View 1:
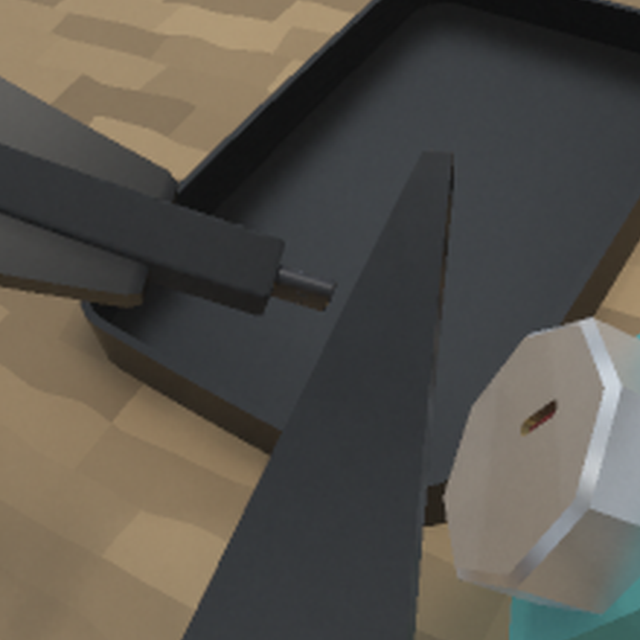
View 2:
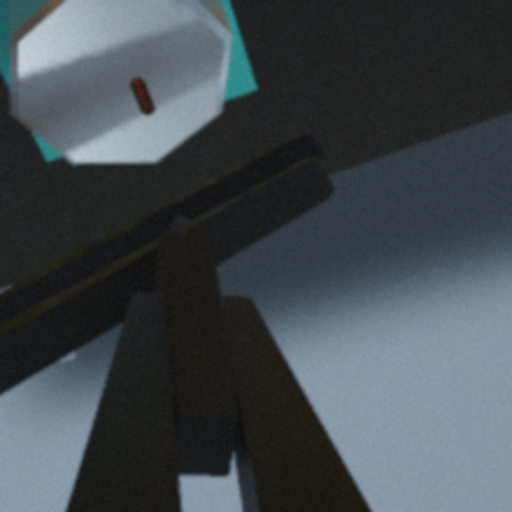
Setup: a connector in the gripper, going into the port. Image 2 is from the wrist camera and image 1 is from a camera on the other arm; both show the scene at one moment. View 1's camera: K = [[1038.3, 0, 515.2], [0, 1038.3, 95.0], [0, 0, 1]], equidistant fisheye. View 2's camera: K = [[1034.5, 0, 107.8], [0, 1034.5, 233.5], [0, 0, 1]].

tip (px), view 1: x=329, y=297
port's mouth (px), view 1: x=538, y=418
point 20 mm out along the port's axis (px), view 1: x=409, y=362
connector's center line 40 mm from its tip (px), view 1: x=16, y=193
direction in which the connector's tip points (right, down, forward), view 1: [0.93, 0.31, 0.19]
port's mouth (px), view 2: x=142, y=96
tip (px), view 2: x=179, y=238
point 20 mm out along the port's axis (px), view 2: x=156, y=165
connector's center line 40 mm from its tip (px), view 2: x=199, y=397
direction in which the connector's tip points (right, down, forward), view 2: [0.00, -0.47, 0.88]
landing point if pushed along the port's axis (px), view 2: x=154, y=114
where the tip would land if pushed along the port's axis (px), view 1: x=558, y=400
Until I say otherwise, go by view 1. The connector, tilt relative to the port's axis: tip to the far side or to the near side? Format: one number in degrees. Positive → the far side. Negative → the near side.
-11
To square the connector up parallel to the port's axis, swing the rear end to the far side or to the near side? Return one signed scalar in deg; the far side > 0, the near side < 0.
-11
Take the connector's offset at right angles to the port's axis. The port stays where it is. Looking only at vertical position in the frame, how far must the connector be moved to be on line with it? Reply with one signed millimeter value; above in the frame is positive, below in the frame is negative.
-3.2 mm
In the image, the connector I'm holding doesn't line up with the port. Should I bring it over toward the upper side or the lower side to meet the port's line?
lower
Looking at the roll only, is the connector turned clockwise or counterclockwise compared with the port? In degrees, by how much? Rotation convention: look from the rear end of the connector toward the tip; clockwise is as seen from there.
clockwise, 22 degrees
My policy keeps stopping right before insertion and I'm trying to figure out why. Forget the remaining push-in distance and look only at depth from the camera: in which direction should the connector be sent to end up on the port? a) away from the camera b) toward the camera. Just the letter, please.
a
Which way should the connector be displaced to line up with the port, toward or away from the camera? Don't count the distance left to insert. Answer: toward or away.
away
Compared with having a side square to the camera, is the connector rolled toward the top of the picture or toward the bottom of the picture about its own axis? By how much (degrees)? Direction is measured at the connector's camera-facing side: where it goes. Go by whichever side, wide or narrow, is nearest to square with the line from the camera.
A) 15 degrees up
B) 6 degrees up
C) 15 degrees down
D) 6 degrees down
A
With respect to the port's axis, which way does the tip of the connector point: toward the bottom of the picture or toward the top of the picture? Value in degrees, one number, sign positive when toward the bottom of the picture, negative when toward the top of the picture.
-8
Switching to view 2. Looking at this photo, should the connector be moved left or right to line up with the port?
It should be moved left.
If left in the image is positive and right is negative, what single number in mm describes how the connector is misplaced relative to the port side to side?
-1.4 mm
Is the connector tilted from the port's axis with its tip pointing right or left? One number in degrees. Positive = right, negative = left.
2
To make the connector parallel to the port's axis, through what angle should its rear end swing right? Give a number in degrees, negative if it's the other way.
2
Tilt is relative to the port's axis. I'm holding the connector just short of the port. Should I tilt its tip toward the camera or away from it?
Toward the camera.
